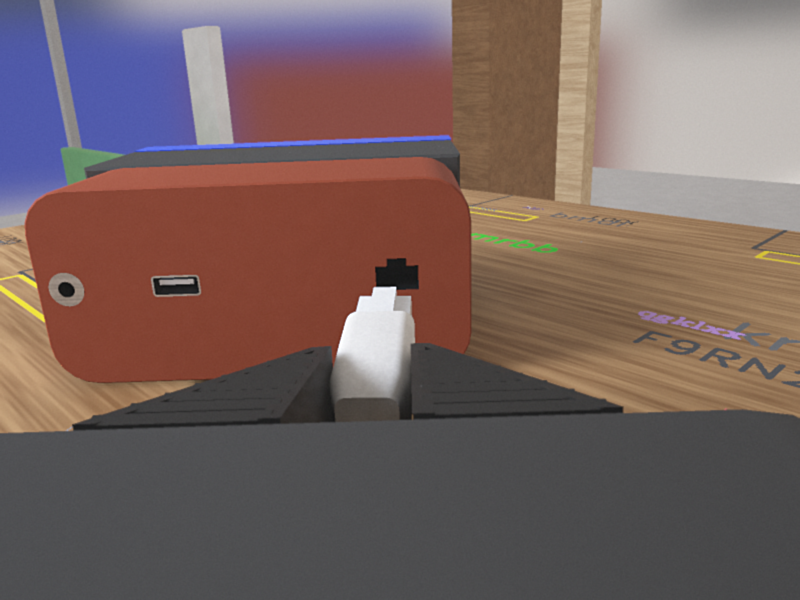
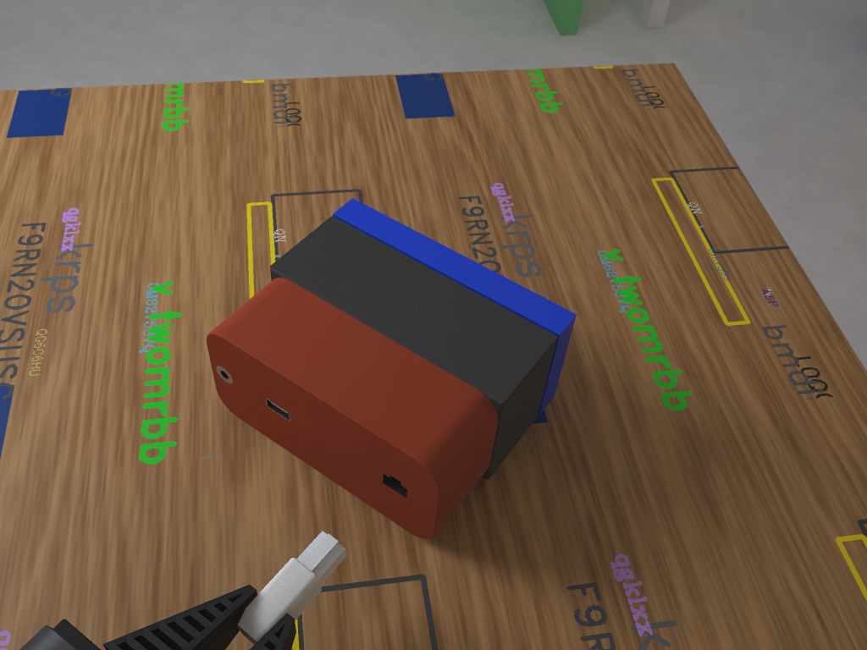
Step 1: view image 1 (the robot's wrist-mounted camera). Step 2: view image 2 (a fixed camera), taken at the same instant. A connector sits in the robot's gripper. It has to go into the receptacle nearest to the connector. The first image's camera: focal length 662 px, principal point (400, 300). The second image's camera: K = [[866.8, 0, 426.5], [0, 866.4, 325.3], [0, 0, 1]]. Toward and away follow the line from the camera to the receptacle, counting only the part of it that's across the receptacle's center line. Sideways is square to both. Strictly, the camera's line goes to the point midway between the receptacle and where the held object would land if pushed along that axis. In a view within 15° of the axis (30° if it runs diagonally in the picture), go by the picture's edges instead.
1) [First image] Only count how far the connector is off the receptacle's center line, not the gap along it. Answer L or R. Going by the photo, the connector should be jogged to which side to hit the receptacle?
R
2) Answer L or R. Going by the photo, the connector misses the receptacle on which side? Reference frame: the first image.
L
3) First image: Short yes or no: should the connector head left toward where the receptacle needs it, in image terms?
No
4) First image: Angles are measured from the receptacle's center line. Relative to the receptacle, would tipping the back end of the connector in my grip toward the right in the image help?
Yes
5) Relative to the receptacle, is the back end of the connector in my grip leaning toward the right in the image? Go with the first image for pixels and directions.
No
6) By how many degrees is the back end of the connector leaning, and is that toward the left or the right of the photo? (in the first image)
2°, toward the left.
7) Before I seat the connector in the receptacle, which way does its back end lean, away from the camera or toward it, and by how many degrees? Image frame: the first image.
Away from the camera, by 5 degrees.
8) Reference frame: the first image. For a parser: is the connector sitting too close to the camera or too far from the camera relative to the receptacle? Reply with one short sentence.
It is too close to the camera.
